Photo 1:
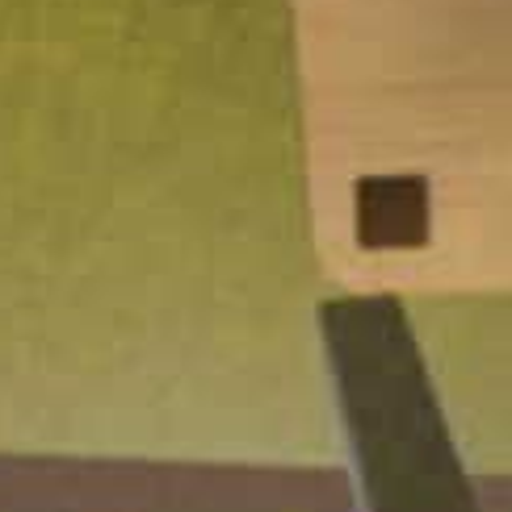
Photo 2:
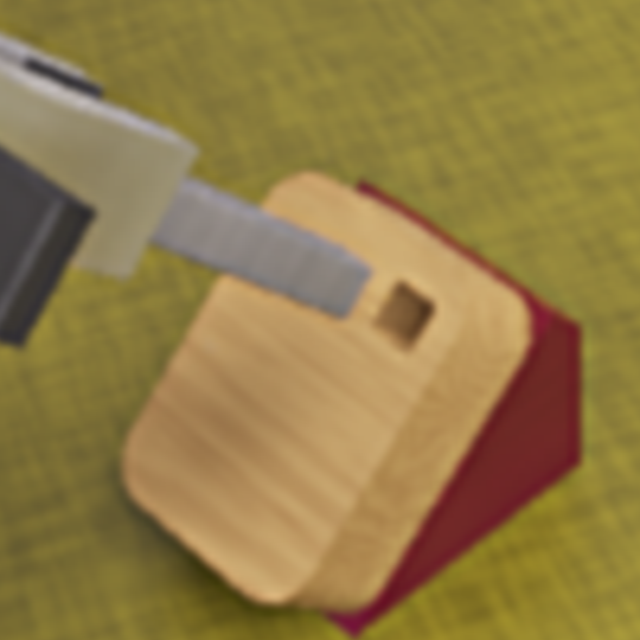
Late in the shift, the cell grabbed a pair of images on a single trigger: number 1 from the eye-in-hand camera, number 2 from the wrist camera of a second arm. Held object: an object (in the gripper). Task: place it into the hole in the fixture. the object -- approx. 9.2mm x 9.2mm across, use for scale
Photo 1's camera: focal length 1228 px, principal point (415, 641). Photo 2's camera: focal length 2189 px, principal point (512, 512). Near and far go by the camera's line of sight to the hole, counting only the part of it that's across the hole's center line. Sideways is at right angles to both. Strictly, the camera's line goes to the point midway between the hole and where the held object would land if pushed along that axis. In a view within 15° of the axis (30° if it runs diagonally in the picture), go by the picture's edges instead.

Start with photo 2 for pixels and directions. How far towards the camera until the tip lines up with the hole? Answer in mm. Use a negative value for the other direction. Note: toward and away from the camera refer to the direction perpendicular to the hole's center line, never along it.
-6
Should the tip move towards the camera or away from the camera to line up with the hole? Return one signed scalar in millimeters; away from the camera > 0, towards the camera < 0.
6
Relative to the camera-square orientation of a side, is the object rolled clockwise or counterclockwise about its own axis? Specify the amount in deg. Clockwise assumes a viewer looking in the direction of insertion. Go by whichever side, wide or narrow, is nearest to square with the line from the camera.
Hard to tell from this view: somewhere between 18° clockwise and 13° counterclockwise. I'd look again from closer, or from another side.
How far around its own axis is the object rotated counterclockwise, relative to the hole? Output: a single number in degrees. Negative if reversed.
1
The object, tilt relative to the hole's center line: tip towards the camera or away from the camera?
towards
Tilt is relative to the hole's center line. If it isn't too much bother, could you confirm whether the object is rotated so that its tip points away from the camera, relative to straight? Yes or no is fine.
No
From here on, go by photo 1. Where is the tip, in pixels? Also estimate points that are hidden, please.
(361, 332)
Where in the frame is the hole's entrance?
(393, 212)
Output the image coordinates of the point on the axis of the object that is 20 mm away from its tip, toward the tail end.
(388, 426)
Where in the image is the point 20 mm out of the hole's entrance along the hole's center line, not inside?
(403, 282)
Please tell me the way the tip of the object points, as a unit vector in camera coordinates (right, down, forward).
[-0.17, -0.65, 0.74]
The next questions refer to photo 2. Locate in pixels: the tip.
(342, 283)
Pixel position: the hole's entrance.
(402, 317)
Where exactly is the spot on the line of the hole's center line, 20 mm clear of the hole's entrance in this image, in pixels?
(332, 290)
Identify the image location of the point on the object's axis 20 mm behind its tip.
(254, 246)
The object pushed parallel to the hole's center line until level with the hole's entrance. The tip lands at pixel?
(434, 319)
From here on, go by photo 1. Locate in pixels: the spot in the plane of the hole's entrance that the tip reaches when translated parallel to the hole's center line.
(353, 235)
